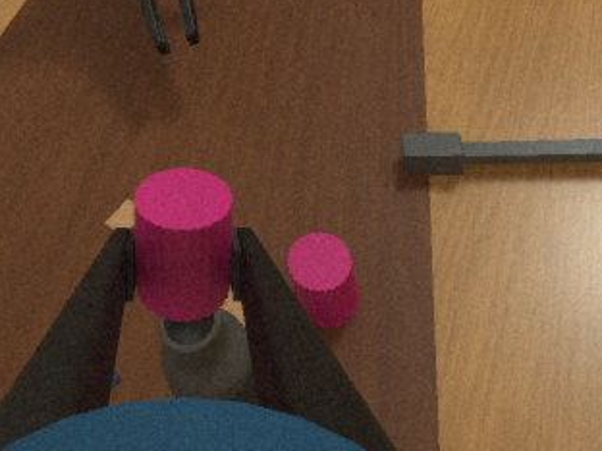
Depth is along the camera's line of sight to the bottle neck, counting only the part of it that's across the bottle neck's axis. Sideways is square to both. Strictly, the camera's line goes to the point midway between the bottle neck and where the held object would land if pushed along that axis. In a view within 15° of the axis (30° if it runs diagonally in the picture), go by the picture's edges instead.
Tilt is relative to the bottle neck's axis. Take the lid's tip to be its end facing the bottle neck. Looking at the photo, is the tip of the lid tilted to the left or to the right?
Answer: To the left.
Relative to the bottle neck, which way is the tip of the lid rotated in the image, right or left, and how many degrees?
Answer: Left, 19.4 degrees
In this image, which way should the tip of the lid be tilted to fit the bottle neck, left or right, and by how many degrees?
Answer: Right, 19.4 degrees
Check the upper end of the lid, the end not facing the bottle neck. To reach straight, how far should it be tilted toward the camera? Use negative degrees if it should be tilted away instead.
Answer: 9.5°
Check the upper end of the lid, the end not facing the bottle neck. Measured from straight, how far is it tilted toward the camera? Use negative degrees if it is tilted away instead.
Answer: -9.5°
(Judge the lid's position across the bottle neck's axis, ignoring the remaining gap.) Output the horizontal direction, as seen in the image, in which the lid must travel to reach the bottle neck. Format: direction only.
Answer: left
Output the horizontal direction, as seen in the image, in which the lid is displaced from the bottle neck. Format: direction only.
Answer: right
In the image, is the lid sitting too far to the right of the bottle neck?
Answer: Yes
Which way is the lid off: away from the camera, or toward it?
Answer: toward
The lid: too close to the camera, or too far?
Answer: Too close
